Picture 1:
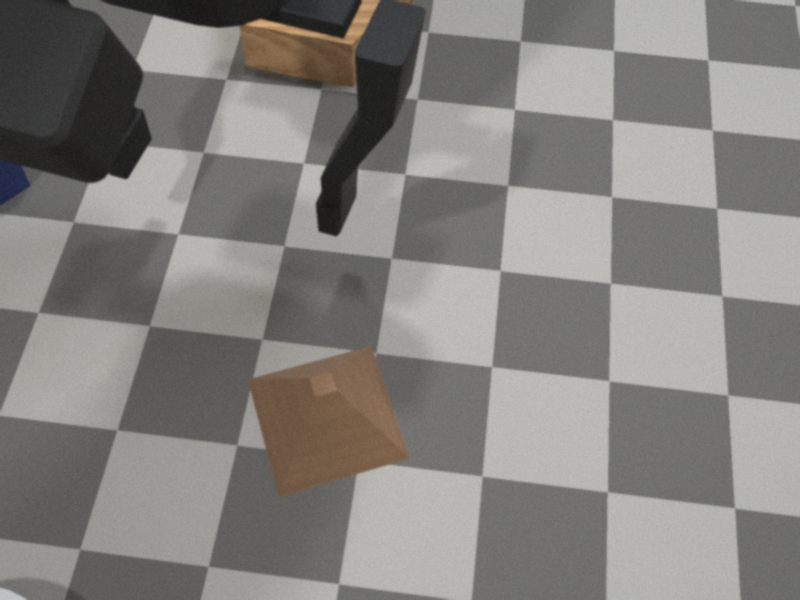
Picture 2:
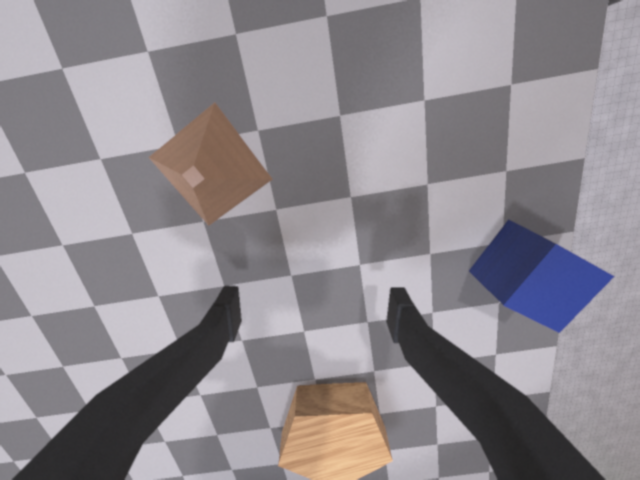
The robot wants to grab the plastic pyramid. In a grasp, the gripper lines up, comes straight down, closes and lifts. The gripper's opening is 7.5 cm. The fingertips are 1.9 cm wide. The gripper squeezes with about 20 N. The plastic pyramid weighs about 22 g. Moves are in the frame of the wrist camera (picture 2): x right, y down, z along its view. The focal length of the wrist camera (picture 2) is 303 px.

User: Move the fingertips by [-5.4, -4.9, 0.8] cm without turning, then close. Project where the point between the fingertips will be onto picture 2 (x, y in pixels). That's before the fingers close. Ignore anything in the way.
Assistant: [213, 210]

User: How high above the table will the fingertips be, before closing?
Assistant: 1.4 cm

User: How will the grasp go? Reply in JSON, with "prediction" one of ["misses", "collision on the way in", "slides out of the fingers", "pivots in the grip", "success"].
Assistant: {"prediction": "slides out of the fingers"}
